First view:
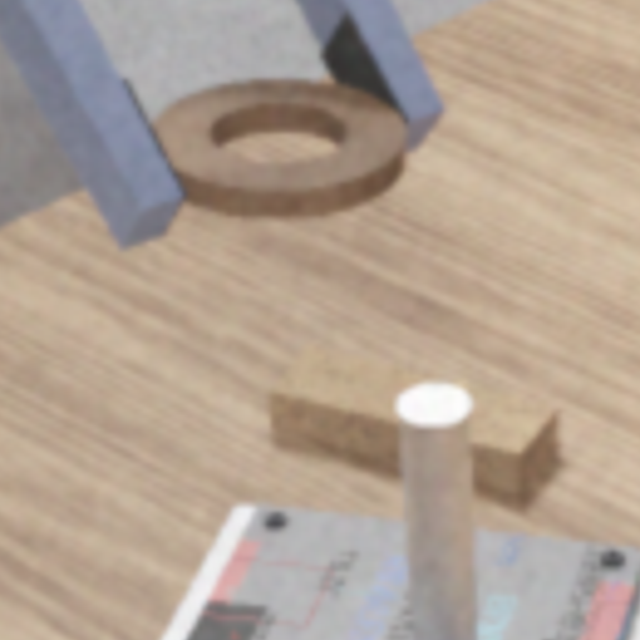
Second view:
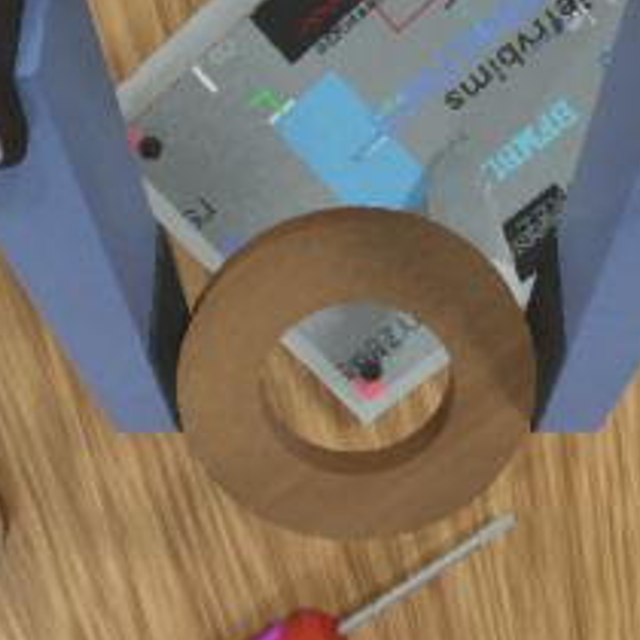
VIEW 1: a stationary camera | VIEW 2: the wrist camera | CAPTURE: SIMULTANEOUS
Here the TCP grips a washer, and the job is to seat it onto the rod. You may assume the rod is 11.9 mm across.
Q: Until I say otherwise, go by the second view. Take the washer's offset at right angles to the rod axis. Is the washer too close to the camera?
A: Yes.
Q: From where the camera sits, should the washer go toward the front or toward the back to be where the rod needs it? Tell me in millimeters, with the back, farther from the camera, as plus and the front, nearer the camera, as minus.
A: +14 mm
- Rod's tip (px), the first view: (434, 404)
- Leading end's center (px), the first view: (279, 162)
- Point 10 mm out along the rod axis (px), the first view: (431, 354)
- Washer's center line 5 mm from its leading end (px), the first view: (278, 133)
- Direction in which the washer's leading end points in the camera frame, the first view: [-0.05, 0.84, 0.54]
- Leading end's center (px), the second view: (355, 370)
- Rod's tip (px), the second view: (482, 293)
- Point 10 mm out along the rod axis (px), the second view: (488, 320)
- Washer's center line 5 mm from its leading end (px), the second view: (358, 391)
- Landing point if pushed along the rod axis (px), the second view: (356, 225)
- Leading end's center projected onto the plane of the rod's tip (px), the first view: (299, 414)
